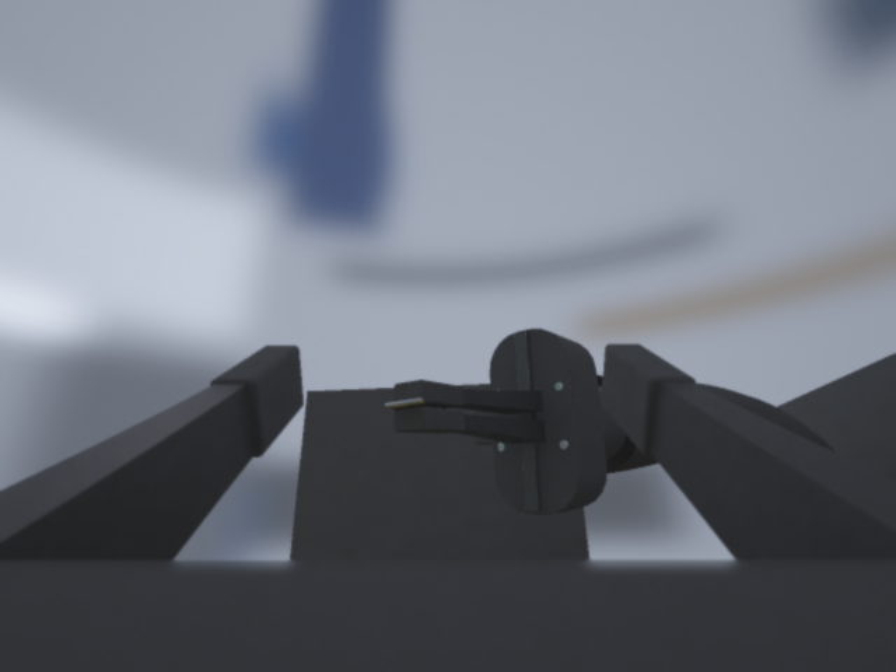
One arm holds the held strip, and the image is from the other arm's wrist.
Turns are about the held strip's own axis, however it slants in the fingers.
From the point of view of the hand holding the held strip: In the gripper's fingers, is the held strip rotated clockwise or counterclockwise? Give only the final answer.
Clockwise
